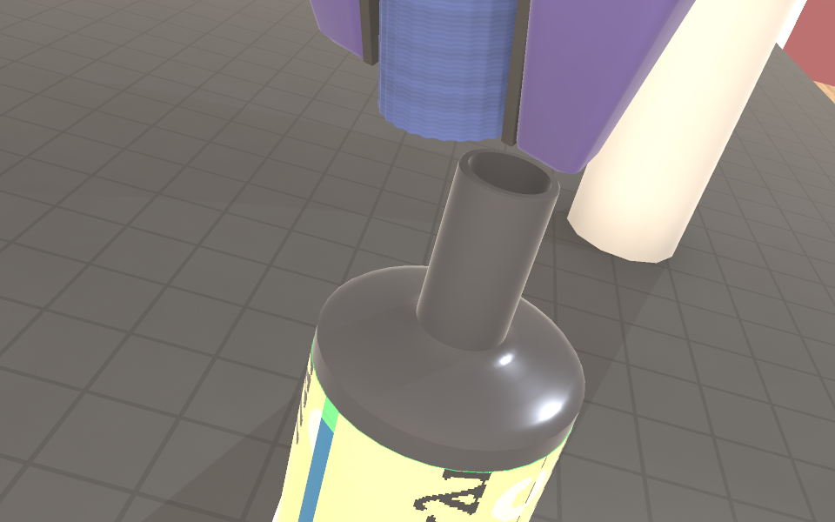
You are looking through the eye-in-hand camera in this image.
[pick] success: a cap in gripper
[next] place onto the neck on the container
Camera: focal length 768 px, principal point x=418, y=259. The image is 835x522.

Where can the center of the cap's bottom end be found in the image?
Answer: x=453, y=107
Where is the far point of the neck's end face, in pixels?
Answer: x=514, y=152
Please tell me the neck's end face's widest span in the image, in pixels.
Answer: 105 px
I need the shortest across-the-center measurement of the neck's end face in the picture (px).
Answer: 43 px
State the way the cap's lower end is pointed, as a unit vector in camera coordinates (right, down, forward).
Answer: [-0.04, 0.82, 0.58]
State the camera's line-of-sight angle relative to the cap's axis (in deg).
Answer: 66°
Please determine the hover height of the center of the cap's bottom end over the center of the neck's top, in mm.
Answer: 4.3 mm
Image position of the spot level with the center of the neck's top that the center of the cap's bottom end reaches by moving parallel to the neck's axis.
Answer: x=442, y=147
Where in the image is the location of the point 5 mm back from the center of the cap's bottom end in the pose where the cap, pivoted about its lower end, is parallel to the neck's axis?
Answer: x=466, y=57
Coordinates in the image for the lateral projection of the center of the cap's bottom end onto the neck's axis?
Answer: x=523, y=132
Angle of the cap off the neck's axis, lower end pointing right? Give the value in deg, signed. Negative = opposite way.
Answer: +10
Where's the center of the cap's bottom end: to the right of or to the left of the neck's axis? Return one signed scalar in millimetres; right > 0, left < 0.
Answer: -7.0
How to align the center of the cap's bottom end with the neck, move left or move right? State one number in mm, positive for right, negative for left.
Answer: +7.0
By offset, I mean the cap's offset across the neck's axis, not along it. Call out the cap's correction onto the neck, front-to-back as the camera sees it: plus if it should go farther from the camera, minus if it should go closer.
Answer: -1.1 mm
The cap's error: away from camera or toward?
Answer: Away from the camera.
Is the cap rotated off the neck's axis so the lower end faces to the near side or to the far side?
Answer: far side
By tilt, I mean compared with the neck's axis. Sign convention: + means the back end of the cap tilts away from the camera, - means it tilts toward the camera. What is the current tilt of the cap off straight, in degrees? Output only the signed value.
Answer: -5
